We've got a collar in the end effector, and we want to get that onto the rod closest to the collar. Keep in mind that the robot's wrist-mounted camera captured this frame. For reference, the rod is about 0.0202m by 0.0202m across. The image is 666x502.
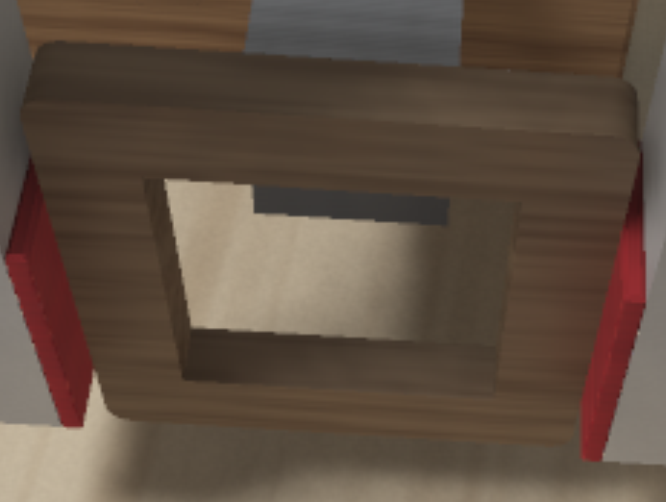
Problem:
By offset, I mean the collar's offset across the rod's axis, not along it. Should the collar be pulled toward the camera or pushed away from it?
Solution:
pulled
